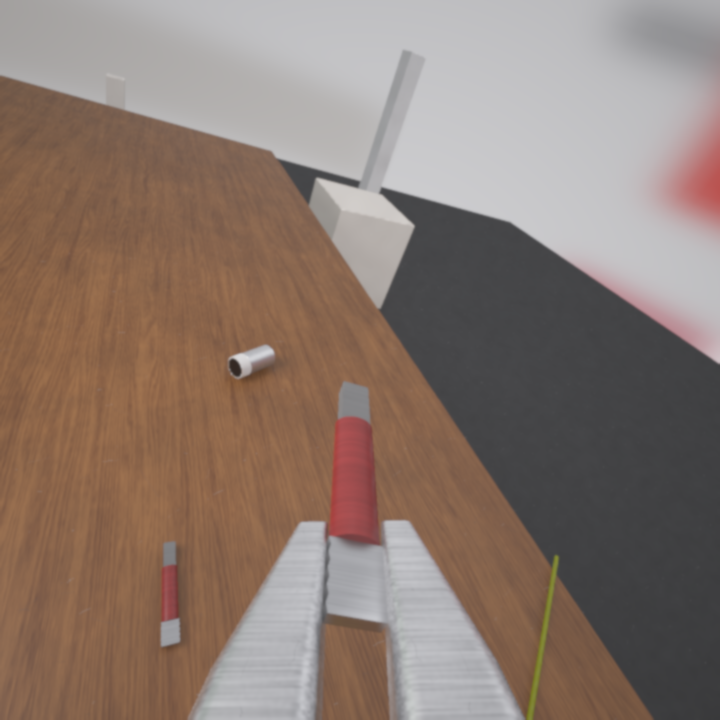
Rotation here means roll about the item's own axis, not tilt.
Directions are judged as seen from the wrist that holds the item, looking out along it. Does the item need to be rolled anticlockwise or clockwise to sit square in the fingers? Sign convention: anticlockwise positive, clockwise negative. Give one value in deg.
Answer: 19
